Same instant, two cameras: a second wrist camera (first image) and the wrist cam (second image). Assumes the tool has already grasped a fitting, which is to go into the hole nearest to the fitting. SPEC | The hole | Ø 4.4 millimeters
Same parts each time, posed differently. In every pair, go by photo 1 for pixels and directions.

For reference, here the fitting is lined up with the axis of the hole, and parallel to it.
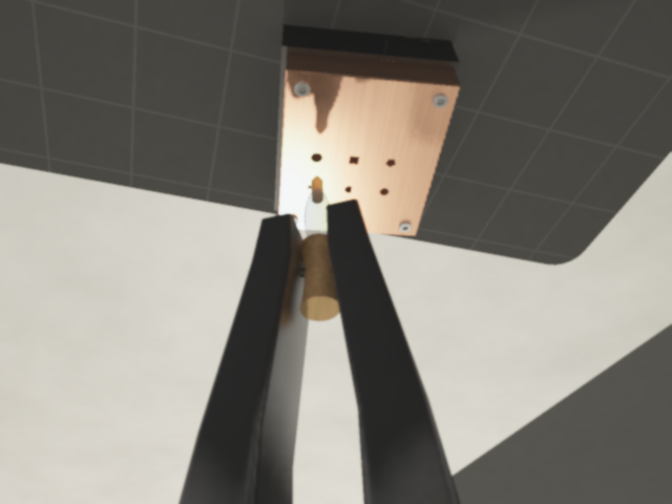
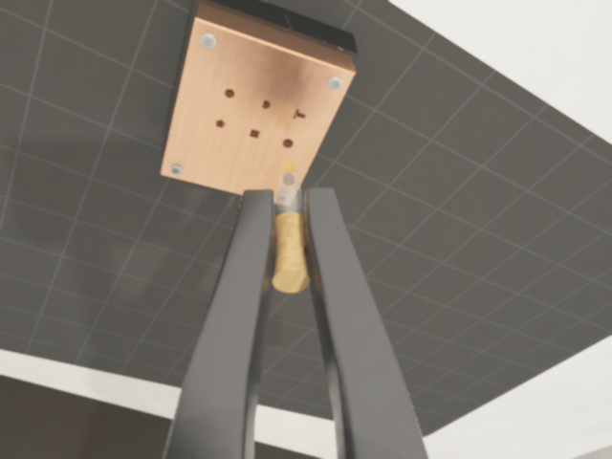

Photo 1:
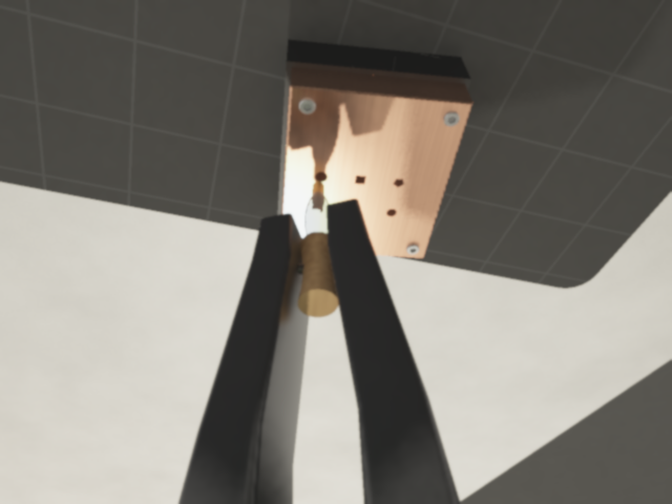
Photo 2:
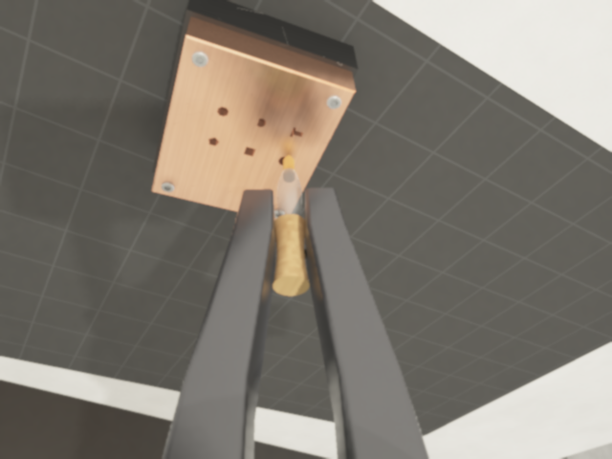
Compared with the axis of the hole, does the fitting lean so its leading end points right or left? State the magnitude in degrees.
right, 1 deg
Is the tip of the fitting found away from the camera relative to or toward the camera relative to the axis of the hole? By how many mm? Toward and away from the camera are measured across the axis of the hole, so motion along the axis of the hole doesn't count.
away, 2.4 mm
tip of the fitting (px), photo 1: [318, 183]
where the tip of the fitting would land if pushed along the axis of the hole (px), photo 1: [318, 182]
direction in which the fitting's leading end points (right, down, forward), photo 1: [-0.02, -0.66, 0.75]
